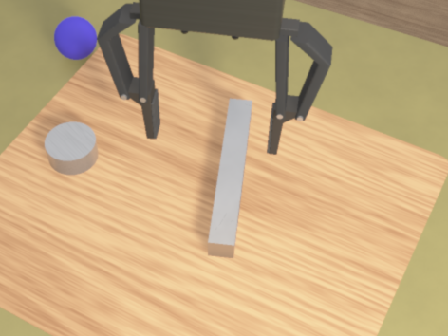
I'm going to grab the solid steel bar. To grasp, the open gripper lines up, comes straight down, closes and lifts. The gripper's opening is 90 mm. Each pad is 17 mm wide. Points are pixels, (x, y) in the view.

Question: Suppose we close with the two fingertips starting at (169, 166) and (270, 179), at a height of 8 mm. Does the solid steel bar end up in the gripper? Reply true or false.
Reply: true
